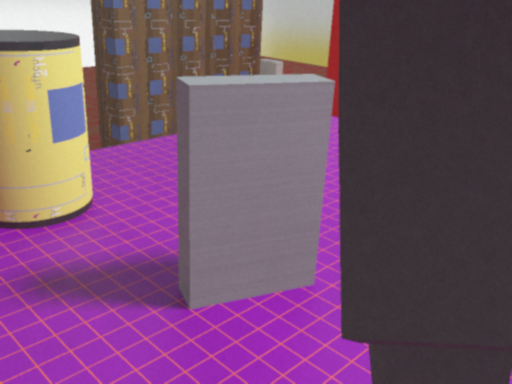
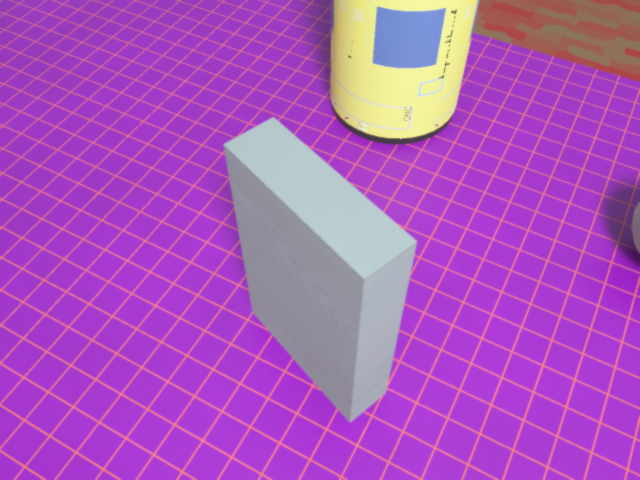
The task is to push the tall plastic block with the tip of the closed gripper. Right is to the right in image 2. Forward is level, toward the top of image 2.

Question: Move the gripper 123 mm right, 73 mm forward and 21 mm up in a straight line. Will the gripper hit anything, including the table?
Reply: No
